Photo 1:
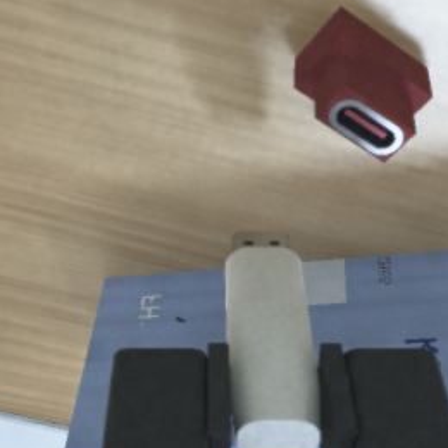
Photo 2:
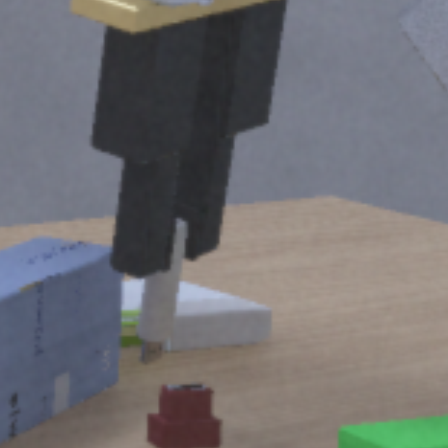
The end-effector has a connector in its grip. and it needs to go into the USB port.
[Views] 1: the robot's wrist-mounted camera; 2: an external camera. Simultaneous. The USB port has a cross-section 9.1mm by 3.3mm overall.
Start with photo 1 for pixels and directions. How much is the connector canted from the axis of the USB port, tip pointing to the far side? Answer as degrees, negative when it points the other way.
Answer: +8
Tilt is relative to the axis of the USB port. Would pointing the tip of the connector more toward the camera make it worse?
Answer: No
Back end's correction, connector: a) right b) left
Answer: b
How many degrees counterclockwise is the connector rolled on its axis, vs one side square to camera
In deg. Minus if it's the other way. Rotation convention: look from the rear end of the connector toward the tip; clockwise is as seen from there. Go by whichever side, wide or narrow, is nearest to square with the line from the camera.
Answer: -6
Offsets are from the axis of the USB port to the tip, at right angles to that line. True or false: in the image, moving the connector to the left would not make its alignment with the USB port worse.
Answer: False
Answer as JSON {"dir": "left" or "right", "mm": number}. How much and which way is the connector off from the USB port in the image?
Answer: {"dir": "left", "mm": 14.4}
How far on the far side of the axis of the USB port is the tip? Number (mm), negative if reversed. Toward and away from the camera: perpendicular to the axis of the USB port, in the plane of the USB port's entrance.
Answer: +17.8
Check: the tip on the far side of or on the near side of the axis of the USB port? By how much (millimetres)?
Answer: 17.8 mm to the far side
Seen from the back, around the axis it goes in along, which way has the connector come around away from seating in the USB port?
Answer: Counterclockwise
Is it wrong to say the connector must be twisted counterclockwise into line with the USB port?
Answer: Yes
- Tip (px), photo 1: (260, 237)
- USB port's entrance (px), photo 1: (366, 127)
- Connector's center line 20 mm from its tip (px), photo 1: (268, 328)
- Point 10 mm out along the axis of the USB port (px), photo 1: (369, 176)
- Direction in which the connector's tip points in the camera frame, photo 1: [0.00, -0.61, 0.79]
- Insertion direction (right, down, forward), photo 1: [0.09, -0.72, 0.69]
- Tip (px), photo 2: (150, 359)
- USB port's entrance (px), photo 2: (186, 387)
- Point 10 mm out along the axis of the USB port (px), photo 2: (189, 349)
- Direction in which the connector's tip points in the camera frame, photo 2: [-0.20, 0.90, 0.40]
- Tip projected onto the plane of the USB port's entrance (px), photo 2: (150, 365)
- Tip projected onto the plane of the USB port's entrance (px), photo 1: (260, 230)
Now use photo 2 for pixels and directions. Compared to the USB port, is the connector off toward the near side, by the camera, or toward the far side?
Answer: Toward the far side, 20.8 mm.
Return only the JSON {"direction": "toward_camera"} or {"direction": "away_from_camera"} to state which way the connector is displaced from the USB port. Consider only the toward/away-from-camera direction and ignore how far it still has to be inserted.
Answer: {"direction": "away_from_camera"}
